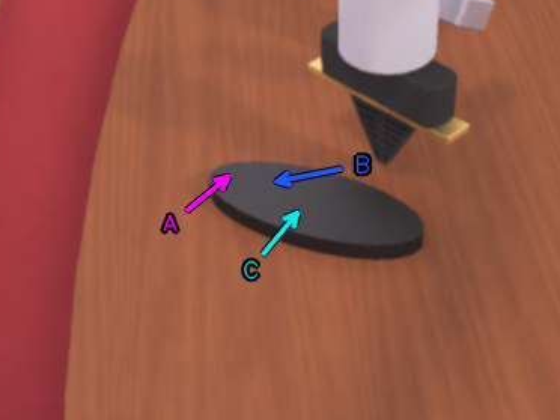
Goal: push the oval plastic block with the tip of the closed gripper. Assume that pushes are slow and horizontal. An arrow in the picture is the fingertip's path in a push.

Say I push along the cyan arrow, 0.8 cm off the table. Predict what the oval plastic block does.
It slides, and turns clockwise by about 15° (seen from above).
